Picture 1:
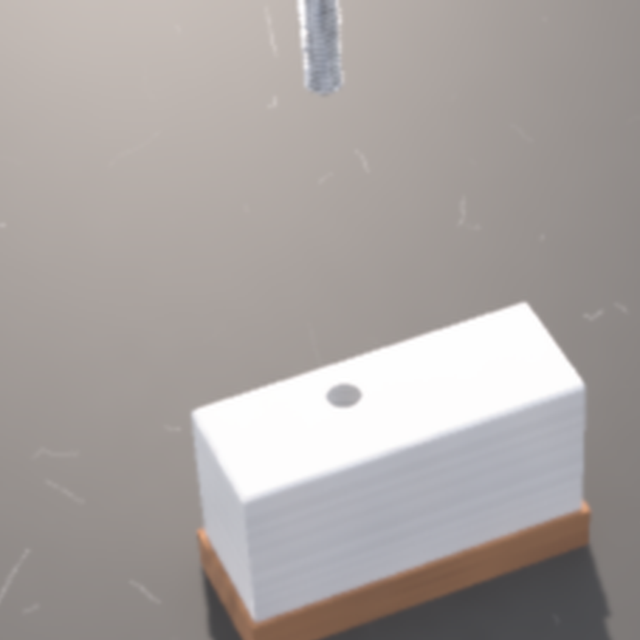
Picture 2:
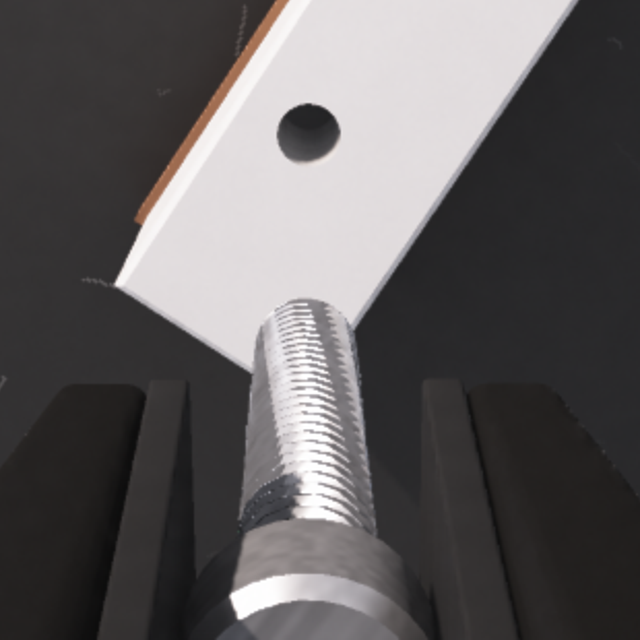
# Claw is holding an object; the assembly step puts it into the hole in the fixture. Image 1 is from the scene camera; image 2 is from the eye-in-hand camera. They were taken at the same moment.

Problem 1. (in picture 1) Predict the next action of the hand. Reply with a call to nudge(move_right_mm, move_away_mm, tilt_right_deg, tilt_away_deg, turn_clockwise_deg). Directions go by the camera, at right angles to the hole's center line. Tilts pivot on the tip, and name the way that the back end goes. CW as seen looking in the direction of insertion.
nudge(0.2, 0.1, 0, 0, 0)
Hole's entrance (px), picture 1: (343, 395)
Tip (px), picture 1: (323, 83)
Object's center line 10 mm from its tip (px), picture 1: (320, 30)
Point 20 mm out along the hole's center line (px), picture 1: (338, 309)
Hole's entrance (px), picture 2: (308, 135)
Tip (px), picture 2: (305, 344)
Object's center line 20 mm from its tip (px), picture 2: (306, 493)
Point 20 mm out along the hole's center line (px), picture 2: (308, 174)
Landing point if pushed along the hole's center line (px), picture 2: (307, 137)
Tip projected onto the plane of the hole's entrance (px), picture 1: (342, 396)
